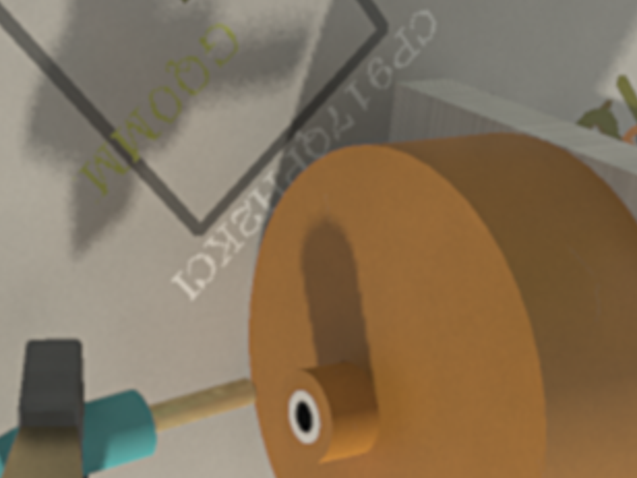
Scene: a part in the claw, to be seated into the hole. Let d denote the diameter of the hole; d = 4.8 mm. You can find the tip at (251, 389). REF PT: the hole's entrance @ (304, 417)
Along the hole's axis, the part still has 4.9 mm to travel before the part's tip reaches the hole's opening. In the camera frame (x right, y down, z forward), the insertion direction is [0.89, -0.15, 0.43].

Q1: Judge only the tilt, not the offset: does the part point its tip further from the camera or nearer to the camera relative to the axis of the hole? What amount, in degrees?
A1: 2.9 deg nearer
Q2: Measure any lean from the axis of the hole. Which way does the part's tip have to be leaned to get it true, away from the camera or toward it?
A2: Away
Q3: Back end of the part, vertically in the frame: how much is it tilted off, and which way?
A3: 5.4°, down
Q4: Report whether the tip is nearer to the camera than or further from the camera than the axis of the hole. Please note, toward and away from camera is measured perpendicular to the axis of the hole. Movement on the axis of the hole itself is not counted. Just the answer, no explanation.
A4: Further
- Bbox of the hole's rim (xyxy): [294, 400, 313, 433]
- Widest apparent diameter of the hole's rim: 34 px
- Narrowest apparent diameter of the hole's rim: 18 px
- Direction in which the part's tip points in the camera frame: [0.89, -0.25, 0.38]
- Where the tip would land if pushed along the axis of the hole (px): (280, 384)
